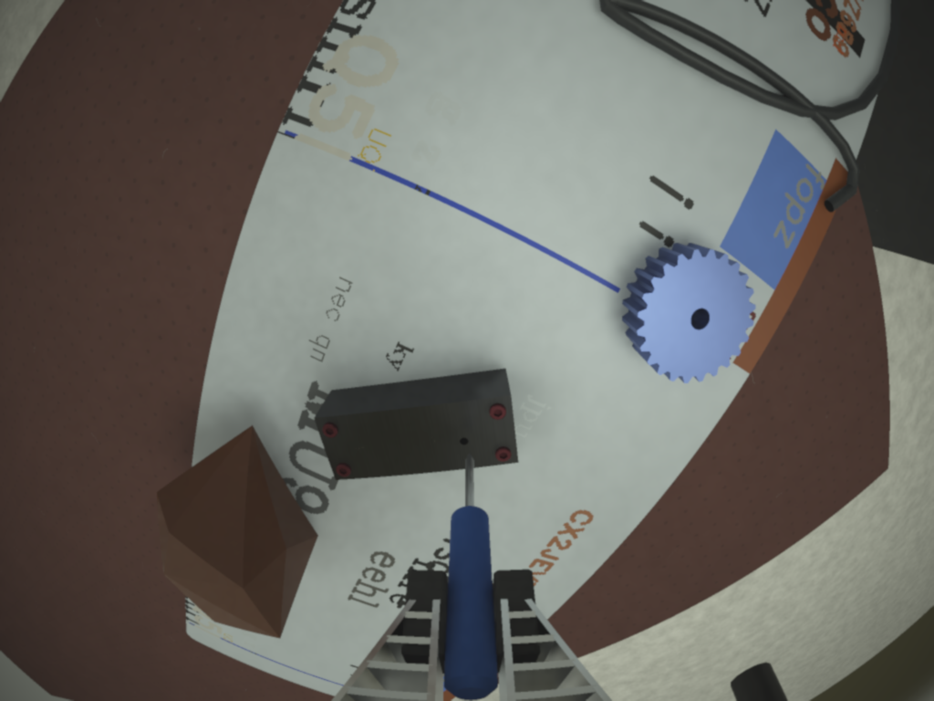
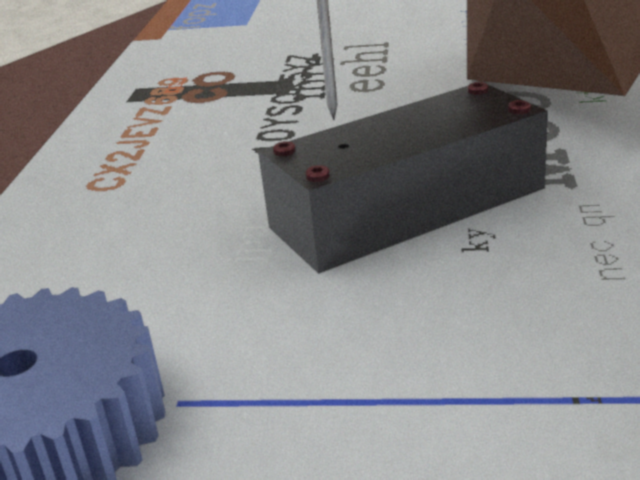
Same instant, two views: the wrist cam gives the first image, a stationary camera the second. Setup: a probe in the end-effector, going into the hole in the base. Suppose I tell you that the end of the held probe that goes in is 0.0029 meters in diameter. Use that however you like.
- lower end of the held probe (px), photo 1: (469, 453)
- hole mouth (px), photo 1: (464, 441)
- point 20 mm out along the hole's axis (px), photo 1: (463, 473)
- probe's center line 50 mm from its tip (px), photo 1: (470, 556)
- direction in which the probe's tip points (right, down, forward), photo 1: [-0.01, -0.35, 0.94]
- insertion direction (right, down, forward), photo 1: [-0.01, -0.35, 0.94]
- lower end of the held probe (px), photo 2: (333, 120)
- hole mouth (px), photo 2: (343, 146)
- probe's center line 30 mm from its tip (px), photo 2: (323, 7)
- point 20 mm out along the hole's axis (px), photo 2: (337, 75)
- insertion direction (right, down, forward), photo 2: [0.09, 0.86, 0.51]
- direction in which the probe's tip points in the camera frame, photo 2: [0.09, 0.86, 0.51]
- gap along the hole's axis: 7.9 mm
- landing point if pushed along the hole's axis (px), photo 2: (336, 147)
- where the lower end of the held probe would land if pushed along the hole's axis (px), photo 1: (469, 441)
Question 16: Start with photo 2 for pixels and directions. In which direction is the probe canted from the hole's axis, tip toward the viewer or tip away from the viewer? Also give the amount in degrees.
0 degrees
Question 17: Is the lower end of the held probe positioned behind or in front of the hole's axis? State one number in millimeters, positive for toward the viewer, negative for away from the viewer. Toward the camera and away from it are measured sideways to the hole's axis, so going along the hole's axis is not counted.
0.5
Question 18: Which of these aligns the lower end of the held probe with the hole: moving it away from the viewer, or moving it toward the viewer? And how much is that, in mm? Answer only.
away, 0.5 mm
